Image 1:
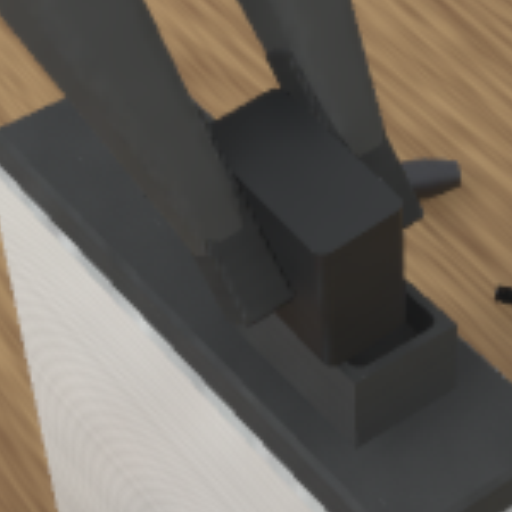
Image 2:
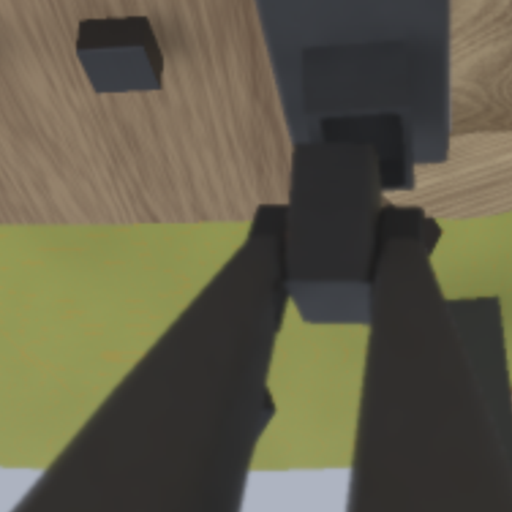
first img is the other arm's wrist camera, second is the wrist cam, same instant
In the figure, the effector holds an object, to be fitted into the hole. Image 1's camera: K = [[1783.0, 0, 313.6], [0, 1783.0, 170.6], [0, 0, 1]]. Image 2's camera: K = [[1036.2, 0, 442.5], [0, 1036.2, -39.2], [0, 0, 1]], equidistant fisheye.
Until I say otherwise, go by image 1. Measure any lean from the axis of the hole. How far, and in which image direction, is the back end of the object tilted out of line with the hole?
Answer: 1.8° to the left
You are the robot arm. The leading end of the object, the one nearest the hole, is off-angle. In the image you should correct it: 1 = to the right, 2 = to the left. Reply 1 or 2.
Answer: 2
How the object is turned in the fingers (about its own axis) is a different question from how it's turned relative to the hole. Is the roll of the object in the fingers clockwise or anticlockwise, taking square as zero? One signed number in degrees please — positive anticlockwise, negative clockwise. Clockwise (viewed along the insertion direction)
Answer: 0.0
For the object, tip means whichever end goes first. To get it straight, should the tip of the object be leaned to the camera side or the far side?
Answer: Lean it 6.8° to the camera side.
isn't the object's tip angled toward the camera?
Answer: no
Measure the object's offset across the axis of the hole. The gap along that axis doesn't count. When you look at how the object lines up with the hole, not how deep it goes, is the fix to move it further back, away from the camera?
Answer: Yes
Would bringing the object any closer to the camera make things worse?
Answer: Yes
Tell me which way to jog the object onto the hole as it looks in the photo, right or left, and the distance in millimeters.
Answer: Right, 3.4 millimeters
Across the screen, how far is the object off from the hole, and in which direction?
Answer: 3.4 mm to the left
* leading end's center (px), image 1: [309, 281]
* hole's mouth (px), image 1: [336, 288]
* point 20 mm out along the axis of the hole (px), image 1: [332, 174]
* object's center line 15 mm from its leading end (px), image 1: [302, 206]
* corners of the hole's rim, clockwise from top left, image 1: [236, 255], [317, 212], [440, 322], [356, 371]
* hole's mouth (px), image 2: [363, 155]
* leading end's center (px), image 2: [340, 174]
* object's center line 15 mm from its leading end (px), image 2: [336, 261]
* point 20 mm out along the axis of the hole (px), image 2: [370, 266]
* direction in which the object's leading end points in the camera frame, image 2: [0.00, -0.83, 0.56]
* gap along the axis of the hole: 0.35 cm
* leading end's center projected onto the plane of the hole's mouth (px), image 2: [339, 156]
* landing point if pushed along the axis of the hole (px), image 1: [310, 300]
